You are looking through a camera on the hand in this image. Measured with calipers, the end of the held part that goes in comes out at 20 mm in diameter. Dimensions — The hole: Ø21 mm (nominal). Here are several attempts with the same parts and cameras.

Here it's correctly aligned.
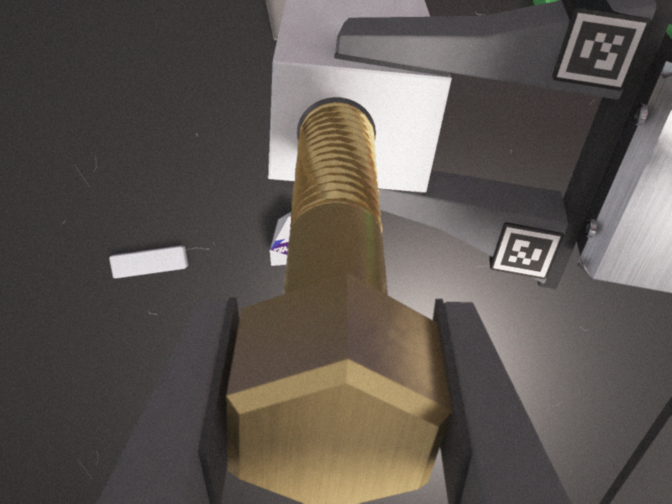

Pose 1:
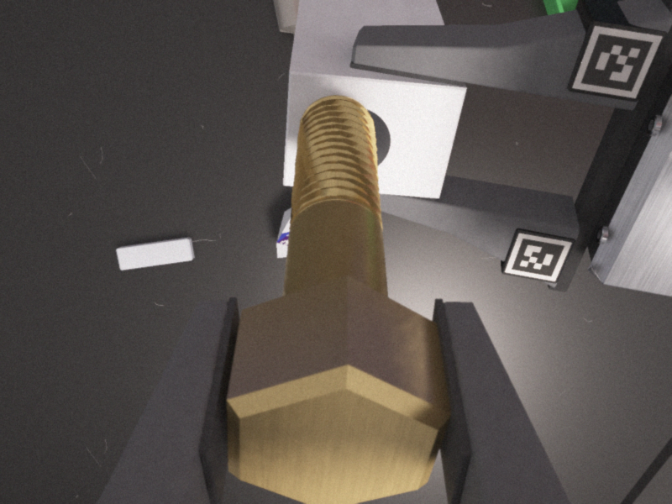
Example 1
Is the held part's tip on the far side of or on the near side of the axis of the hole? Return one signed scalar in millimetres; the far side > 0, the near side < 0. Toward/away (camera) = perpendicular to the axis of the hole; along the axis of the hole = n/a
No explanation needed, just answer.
-4
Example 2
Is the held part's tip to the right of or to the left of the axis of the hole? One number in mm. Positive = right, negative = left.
-4
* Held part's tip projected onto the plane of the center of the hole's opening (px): (336, 127)
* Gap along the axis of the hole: 0 mm

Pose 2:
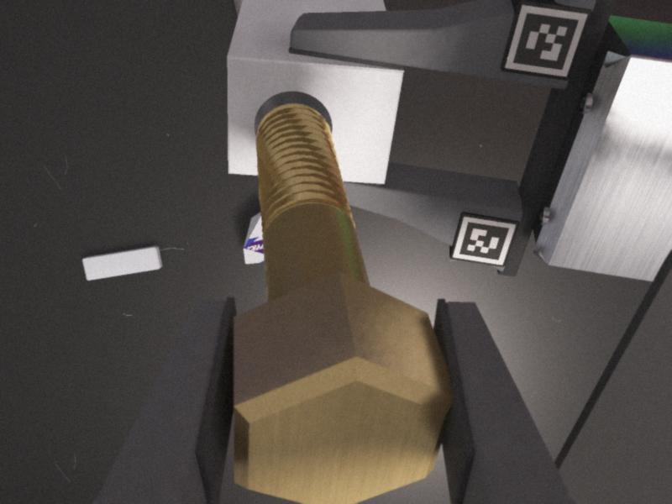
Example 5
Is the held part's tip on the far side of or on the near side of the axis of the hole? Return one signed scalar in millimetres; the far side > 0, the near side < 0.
0
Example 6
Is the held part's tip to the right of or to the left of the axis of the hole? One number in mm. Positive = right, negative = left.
0
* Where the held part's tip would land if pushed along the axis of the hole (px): (293, 128)
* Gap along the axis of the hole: 4 mm

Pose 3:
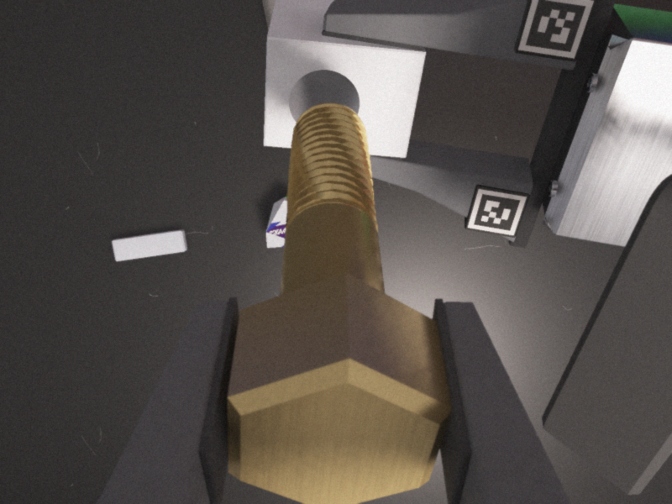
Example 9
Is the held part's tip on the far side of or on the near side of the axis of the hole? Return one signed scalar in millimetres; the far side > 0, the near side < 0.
-2
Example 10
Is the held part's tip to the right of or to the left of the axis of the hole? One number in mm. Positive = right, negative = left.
2
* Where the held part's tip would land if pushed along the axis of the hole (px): (329, 97)
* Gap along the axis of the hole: 24 mm

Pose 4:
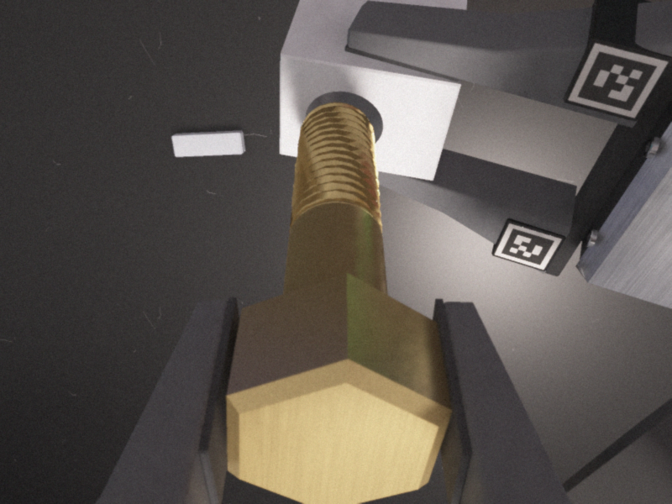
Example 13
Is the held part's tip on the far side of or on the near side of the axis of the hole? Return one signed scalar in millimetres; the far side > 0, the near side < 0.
1
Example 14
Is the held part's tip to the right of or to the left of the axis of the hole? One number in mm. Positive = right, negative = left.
-1
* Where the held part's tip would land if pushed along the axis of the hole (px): (338, 125)
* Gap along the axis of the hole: 4 mm

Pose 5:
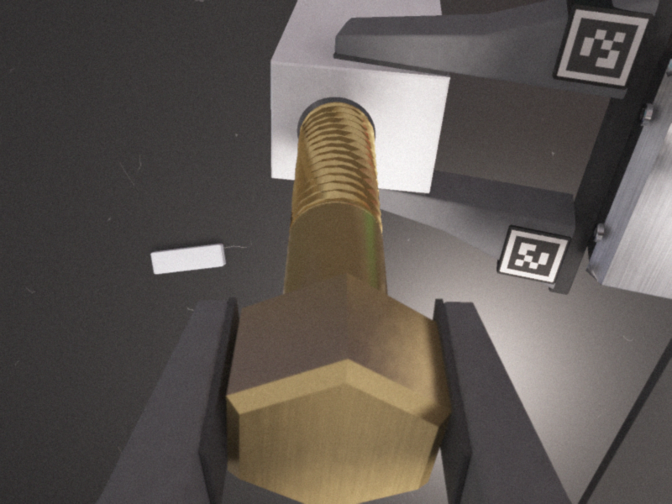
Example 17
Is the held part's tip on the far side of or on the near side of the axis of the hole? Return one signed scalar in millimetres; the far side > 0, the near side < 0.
0
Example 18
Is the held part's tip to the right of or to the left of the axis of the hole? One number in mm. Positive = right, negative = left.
0
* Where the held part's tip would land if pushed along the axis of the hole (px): (336, 133)
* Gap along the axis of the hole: 1 mm
